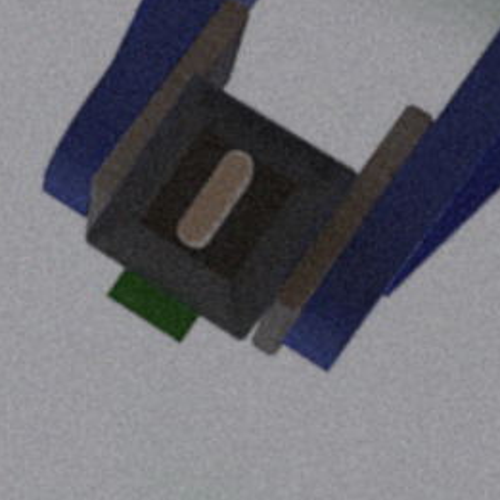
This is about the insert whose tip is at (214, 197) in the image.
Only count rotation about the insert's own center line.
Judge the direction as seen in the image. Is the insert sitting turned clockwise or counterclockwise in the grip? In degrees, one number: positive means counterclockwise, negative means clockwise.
0
